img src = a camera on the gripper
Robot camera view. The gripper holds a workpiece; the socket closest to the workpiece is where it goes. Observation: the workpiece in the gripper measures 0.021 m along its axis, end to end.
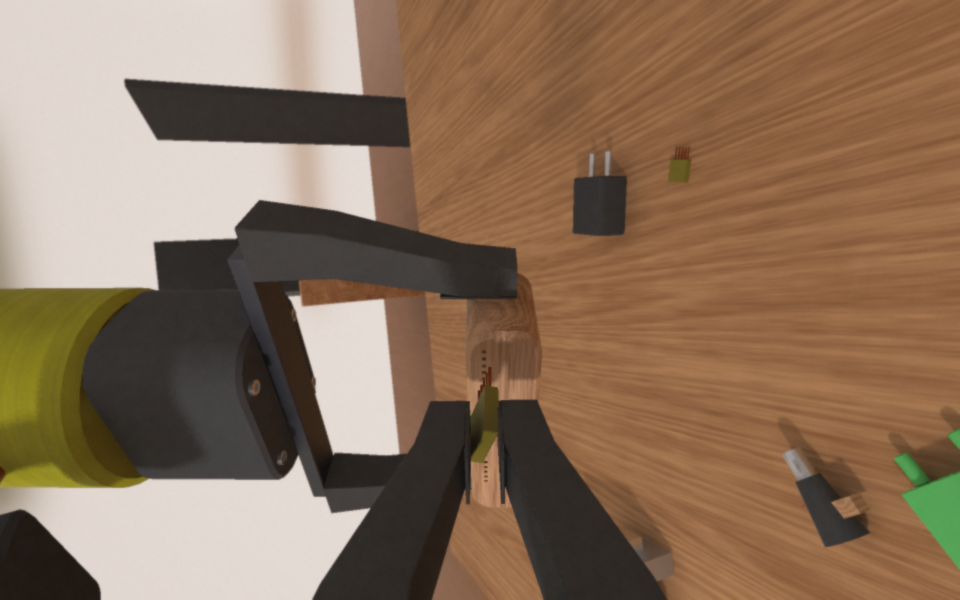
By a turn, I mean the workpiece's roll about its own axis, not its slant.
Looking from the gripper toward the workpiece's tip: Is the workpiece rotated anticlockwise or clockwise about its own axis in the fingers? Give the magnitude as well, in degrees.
Clockwise, 17 degrees
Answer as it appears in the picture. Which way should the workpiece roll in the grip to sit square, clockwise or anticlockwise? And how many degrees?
Anticlockwise, 17 degrees
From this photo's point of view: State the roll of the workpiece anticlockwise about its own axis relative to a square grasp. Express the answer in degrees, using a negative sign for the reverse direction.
-17
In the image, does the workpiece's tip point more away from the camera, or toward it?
Away
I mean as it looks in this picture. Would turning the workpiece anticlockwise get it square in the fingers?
Yes
